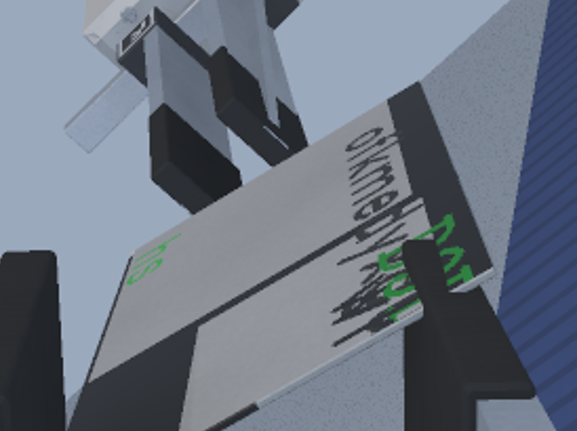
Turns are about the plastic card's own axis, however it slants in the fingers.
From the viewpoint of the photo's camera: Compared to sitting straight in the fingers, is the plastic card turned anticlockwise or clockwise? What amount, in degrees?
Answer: Anticlockwise, 31 deg
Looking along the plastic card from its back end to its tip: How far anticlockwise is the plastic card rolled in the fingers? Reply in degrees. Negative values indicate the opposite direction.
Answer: +31
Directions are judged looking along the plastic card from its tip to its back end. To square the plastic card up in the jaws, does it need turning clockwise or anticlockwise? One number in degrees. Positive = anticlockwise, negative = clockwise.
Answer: +31
